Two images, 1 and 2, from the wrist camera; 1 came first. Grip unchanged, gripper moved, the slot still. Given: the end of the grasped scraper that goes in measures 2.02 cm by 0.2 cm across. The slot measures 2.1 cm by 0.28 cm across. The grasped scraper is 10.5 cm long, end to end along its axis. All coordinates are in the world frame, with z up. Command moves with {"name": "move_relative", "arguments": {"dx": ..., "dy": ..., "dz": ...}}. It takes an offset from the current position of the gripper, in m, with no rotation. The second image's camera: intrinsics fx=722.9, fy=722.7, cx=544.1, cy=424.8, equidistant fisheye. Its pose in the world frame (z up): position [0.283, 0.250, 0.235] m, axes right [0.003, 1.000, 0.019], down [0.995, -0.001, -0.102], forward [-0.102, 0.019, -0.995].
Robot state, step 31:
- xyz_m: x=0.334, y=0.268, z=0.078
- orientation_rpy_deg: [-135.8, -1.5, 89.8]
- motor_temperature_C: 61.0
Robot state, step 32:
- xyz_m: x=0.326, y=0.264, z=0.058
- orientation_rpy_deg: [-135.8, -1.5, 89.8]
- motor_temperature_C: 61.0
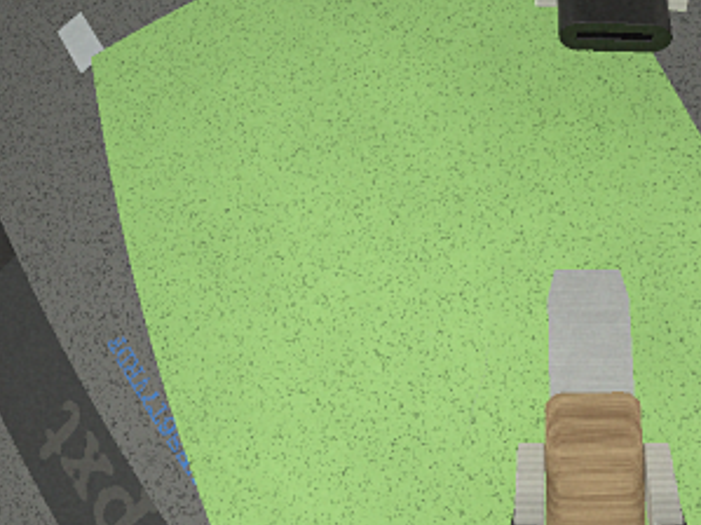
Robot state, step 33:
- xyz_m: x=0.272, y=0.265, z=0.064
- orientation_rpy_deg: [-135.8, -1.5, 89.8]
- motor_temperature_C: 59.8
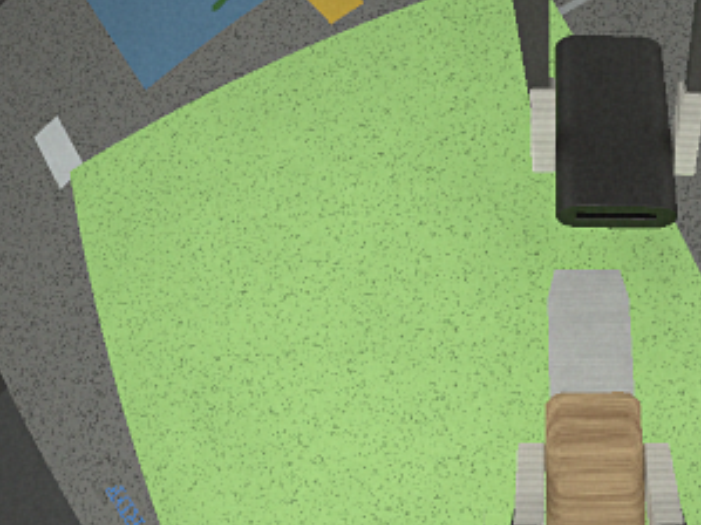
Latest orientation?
[-135.8, -1.5, 89.8]
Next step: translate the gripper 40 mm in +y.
{"name": "move_relative", "arguments": {"dx": 0.000, "dy": 0.040, "dz": 0.000}}
